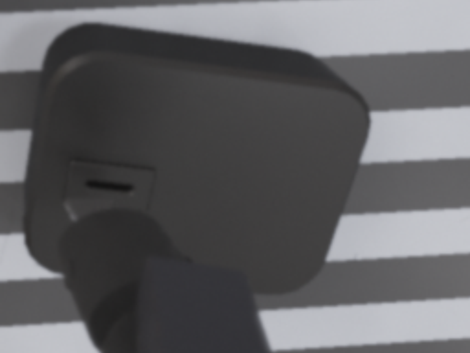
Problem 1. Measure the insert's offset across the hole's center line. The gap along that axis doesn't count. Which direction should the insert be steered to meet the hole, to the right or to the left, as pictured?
It should be steered to the right.
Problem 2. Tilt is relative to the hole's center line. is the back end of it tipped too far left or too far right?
right
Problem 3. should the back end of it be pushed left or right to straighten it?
left
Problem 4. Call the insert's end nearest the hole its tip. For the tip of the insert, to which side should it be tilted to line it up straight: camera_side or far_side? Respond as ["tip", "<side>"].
["tip", "camera_side"]
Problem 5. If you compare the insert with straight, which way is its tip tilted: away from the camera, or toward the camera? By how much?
Away from the camera, 2 degrees
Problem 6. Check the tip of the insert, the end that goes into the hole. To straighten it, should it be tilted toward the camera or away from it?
Toward the camera
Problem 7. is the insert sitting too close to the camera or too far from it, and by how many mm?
too close to the camera, 1 mm
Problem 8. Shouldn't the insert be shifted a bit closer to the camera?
No
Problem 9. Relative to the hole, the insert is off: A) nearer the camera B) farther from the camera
A
